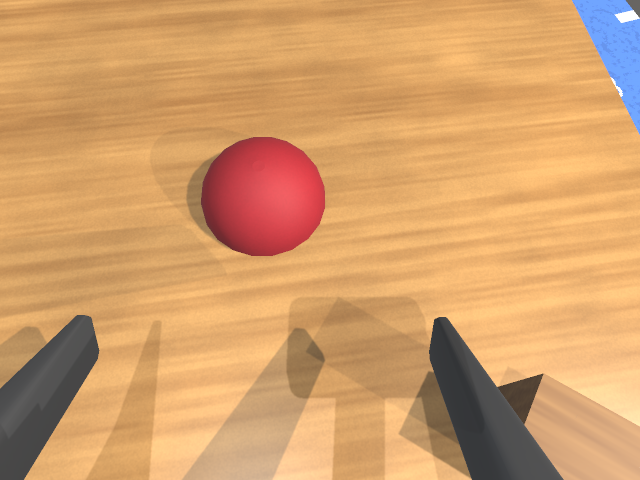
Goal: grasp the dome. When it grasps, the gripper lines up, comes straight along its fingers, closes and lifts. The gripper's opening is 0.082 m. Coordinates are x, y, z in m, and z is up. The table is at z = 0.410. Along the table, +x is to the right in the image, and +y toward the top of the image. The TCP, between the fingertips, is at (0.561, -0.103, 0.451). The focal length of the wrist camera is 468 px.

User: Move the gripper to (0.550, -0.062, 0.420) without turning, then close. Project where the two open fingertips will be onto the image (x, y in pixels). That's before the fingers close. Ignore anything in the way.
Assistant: (123, 232) and (365, 235)

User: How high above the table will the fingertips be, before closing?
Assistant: 0.010 m

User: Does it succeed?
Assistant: No

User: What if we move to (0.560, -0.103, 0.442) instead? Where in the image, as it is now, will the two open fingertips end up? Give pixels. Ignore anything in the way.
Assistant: (105, 342) and (418, 343)

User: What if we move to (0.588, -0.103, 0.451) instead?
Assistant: (208, 335) and (540, 336)

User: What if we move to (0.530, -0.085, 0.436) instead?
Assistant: (20, 285) and (307, 287)

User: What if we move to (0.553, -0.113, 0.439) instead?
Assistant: (77, 386) and (394, 386)
